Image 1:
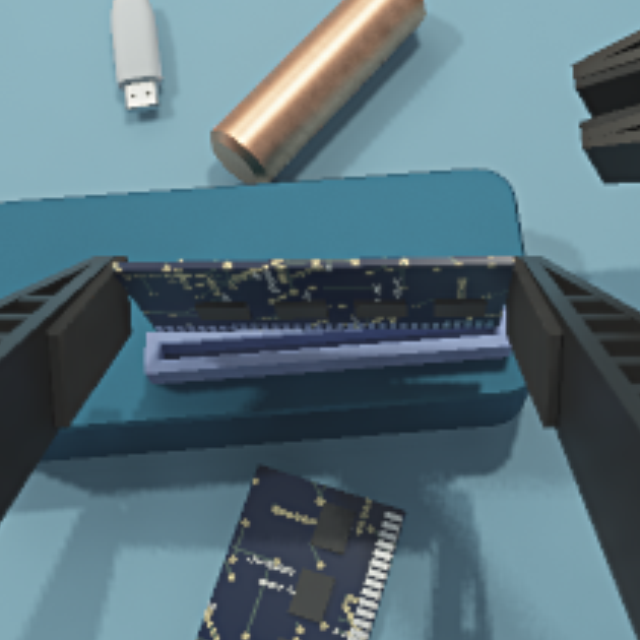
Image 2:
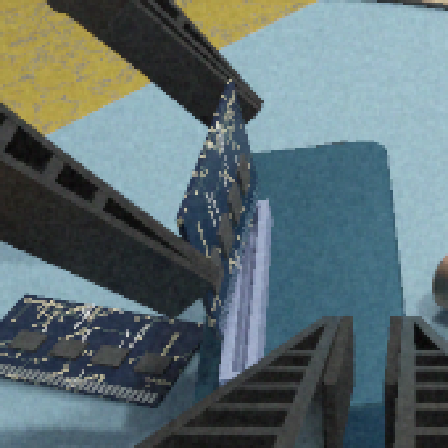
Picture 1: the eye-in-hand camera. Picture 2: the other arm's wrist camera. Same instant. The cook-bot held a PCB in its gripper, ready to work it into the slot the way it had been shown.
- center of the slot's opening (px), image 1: [329, 339]
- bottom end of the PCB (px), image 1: [327, 326]
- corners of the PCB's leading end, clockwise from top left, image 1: [163, 324], [492, 320], [493, 328], [163, 332]
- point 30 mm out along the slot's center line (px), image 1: [323, 280]
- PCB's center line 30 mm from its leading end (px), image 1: [313, 269]
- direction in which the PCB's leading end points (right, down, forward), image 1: [0.04, 0.38, 0.92]
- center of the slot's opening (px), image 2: [246, 279]
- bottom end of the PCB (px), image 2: [240, 256]
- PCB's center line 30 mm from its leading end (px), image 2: [210, 152]
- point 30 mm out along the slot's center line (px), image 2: [221, 181]
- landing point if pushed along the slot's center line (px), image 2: [246, 279]
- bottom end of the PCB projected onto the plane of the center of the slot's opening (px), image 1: [328, 339]
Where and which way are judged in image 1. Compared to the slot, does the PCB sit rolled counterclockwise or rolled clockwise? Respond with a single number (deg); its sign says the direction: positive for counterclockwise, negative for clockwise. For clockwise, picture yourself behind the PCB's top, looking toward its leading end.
-5
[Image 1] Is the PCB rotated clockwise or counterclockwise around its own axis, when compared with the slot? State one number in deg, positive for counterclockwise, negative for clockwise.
-5
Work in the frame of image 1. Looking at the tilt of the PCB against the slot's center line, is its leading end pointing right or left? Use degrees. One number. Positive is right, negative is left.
+3
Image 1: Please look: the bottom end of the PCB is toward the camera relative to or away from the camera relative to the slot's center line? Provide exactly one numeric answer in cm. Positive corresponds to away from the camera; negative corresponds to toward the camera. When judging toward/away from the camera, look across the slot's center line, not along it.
0.0
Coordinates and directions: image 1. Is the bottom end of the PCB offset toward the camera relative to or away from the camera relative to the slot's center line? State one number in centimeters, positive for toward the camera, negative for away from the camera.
0.0
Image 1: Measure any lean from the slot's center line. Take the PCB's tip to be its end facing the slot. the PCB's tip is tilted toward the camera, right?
no
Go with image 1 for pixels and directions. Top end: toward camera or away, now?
toward
